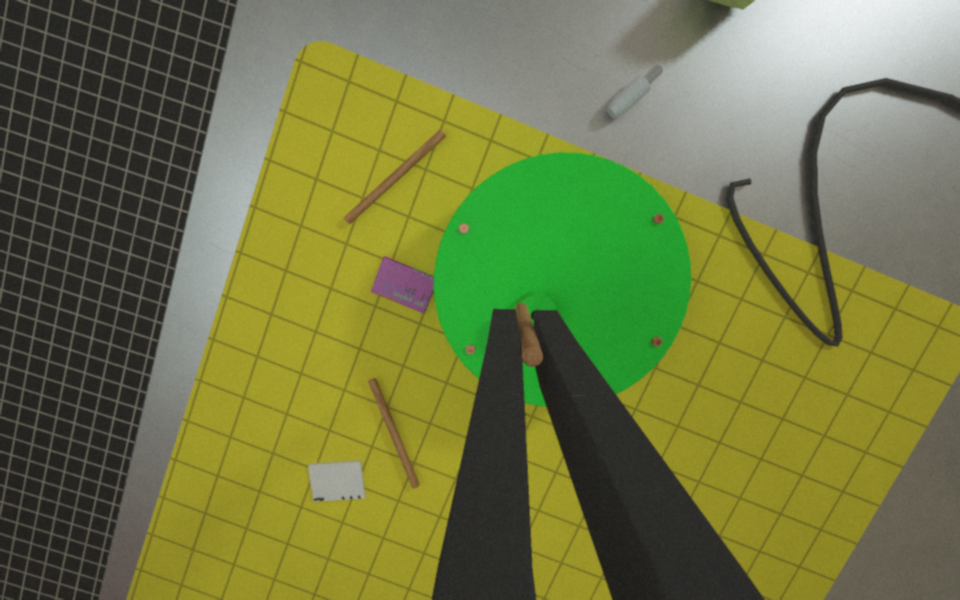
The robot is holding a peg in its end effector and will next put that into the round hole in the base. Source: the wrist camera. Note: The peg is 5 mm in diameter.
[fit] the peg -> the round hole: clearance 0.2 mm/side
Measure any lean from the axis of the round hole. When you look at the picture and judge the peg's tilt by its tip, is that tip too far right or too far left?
The tip is too far right.
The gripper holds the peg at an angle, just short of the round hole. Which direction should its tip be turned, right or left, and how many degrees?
Left, 2 degrees
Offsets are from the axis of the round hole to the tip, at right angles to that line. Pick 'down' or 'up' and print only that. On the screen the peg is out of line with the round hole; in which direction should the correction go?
down
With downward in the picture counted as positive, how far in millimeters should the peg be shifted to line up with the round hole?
+5.7 mm
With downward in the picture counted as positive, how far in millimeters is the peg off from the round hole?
-5.7 mm
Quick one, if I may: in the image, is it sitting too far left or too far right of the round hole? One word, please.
left
